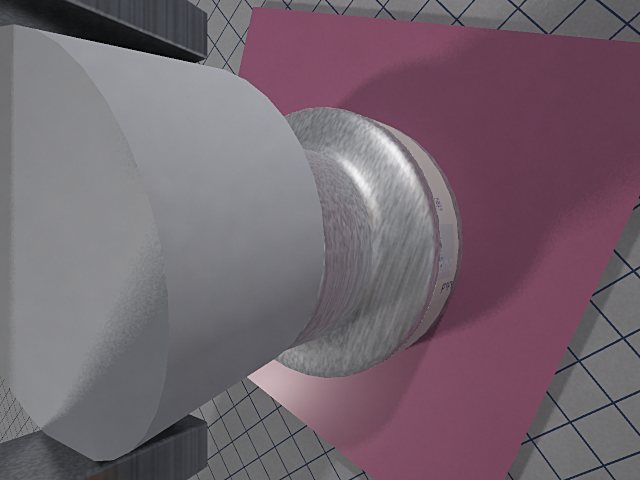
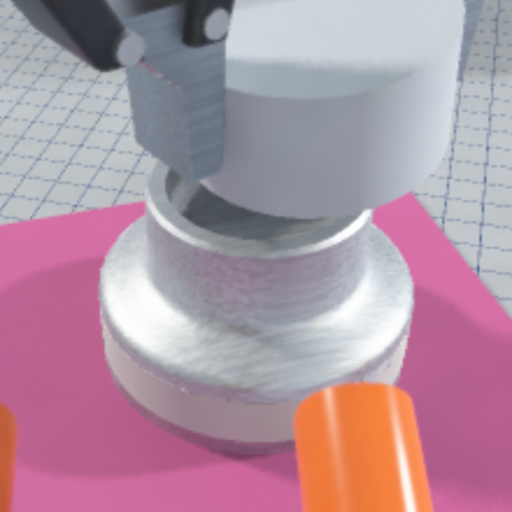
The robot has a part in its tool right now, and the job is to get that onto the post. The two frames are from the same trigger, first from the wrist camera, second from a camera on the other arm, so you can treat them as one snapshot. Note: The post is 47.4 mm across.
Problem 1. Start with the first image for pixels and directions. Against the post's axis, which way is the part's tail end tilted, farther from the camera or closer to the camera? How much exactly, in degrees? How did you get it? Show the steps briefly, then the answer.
Leading end at (198, 226)
20 mm back along its center line: (78, 249)
If it were straight, that would be at (73, 228)
The difference has a component of 2.6 px closer to the camera
At about 3.56 px/mm, that's 2.6 / 3.56 = 0.7 mm
Its tail end leans asin(0.7 / 20) = 2° that way, so its leading end points farther from the camera
Answer: 2 degrees closer
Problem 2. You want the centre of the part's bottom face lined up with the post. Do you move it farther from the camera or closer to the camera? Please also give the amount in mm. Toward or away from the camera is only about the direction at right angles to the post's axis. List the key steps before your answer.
The first image: leading end at (198, 226), post at (231, 249)
The second image: leading end at (311, 128), post at (258, 182)
Let g be the gap along the axis, d the offset away from the first image's camera, and s the offset downward in the first image
s ≈ -4.6 mm
In the first image it looks 5.2 mm out along the axis: 0.74 g + 0.67 d + 0.02 s = 5.2
In the second image it looks 9.6 mm across the axis (right is positive): -0.68 d - 0.74 s = 9.6
Solving: g = 15.4 mm, d = -9.1 mm
Answer: 9.1 mm farther
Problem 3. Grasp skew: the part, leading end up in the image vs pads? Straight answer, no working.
yes
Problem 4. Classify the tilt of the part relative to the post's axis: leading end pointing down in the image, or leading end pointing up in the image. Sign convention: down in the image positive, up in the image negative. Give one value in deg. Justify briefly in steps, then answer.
Leading end at (198, 226)
20 mm back along its center line: (78, 249)
If it were straight, that would be at (73, 228)
The difference has a component of 21.1 px down in the image
At about 7.65 px/mm, that's 21.1 / 7.65 = 2.8 mm
Its tail end leans asin(2.8 / 20) = 8° that way, so its leading end points up in the image
Answer: -8
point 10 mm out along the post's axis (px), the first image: (192, 252)
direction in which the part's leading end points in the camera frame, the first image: [0.55, -0.18, 0.82]
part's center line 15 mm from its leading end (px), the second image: (311, 62)
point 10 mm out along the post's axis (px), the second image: (260, 141)
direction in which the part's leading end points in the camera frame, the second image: [0.12, 0.68, 0.72]
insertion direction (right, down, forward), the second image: [0.03, 0.76, 0.64]
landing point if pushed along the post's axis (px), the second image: (306, 194)
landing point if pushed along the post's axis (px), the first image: (262, 225)
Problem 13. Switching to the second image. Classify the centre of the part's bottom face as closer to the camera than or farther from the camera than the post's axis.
closer
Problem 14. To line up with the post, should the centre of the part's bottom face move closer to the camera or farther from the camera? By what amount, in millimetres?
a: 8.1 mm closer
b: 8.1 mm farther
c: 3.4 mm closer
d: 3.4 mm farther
d
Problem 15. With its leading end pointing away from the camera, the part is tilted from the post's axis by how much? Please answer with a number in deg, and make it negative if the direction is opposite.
7
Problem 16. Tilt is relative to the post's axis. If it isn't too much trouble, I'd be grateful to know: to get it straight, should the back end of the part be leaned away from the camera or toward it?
Away
